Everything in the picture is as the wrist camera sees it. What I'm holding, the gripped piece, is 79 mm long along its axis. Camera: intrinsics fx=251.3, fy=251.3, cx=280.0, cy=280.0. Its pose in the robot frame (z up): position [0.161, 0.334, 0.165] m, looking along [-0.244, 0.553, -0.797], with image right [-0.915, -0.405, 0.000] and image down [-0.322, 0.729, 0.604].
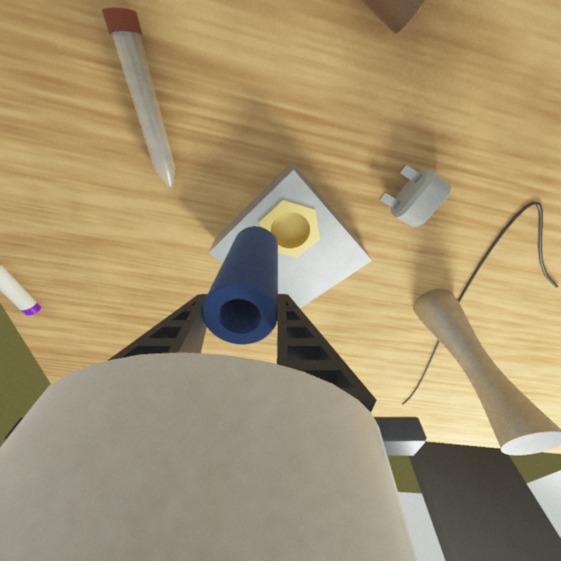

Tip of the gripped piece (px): (255, 248)
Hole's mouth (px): (290, 231)
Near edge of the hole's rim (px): (291, 212)
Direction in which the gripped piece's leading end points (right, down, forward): [-0.01, -0.46, 0.89]
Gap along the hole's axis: 29.5 mm
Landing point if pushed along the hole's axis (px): (258, 229)
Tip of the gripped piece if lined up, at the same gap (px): (291, 250)

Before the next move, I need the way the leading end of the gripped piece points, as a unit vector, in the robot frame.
[-0.06, 0.16, -0.99]

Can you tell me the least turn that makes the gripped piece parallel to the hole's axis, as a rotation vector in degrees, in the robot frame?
[-9, -4, 0]

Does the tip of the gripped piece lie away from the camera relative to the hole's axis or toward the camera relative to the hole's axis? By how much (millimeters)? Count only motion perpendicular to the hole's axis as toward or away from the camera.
Toward, 0.5 mm

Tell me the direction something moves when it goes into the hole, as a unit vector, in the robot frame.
[0.00, 0.00, -1.00]

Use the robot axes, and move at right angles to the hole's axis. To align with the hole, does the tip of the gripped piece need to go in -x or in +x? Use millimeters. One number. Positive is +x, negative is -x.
-23.1

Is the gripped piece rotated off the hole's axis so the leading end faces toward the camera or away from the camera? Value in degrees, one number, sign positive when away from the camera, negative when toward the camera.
10

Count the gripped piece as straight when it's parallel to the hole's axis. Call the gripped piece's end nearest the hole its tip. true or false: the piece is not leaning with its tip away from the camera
false
